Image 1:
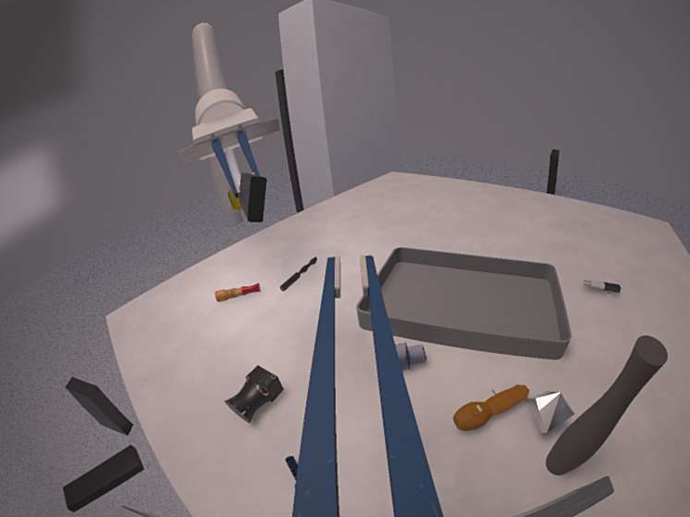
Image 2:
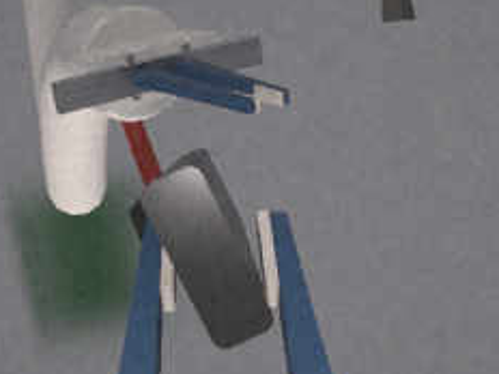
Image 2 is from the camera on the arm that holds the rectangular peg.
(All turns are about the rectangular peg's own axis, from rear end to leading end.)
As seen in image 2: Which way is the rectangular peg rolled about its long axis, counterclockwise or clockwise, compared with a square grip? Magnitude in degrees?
Counterclockwise, 24°
